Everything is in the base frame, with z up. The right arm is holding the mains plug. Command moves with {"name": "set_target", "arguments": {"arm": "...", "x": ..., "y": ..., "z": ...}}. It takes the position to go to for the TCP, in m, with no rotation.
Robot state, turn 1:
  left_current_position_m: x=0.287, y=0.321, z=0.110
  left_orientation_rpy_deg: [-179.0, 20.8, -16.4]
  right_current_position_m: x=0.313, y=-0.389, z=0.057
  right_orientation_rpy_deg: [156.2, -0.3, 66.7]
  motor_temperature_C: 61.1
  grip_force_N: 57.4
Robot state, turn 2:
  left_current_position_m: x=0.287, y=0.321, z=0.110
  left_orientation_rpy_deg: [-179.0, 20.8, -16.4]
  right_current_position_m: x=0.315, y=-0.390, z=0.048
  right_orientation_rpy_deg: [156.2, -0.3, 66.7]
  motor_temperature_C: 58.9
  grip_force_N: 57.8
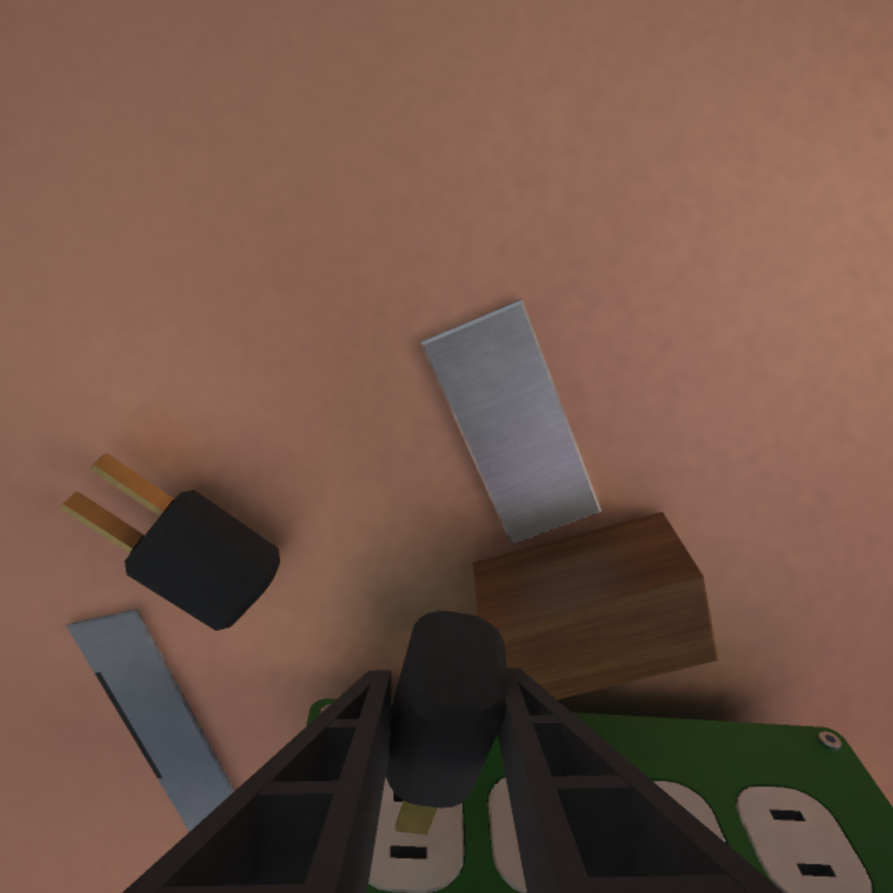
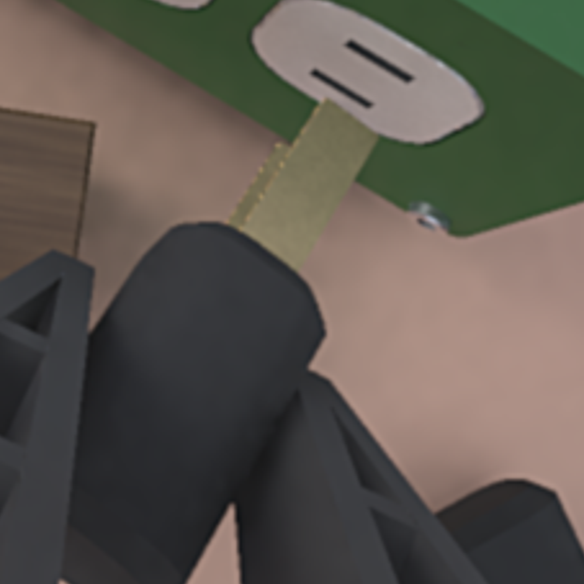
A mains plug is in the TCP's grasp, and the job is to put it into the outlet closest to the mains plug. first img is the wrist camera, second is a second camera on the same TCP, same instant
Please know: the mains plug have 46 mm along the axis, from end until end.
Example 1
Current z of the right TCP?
0.048
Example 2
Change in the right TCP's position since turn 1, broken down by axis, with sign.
x=0.002, y=-0.001, z=-0.009
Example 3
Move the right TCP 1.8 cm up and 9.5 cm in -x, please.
{"name": "set_target", "arguments": {"arm": "right", "x": 0.220, "y": -0.390, "z": 0.066}}
